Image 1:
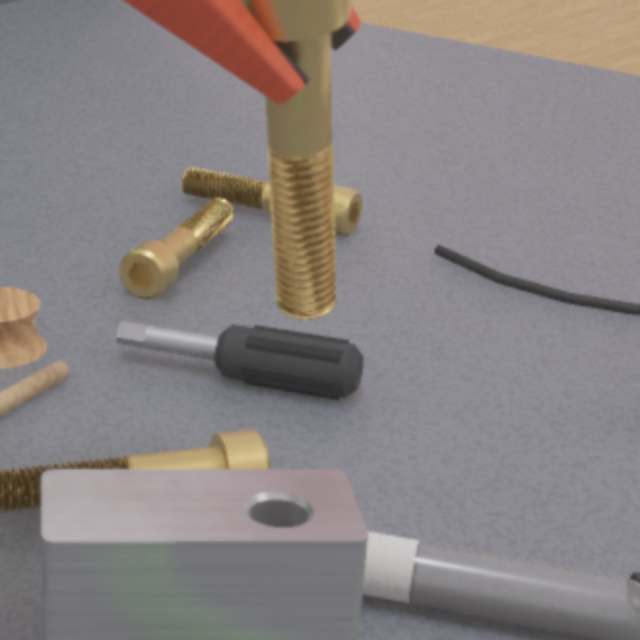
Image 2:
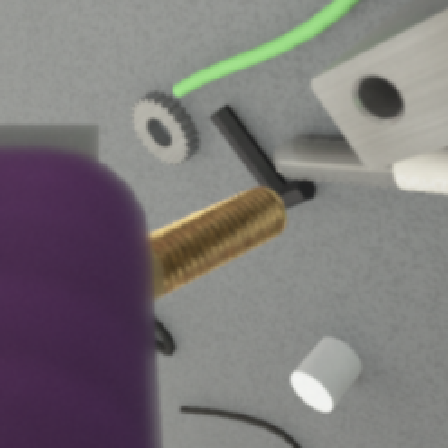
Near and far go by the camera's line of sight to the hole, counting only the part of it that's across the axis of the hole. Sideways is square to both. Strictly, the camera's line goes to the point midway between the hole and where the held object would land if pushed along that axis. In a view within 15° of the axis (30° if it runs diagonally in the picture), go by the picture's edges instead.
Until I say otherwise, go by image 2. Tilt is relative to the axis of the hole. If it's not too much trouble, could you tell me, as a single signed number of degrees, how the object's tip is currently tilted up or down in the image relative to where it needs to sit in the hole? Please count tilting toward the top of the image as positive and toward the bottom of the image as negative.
-12°
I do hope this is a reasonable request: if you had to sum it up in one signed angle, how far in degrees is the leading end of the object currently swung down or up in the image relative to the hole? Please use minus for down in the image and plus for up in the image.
-12°
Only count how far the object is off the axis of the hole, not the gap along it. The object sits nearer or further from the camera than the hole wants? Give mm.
Further, 3.2 mm.
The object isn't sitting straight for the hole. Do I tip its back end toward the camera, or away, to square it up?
Away
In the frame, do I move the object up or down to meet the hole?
up
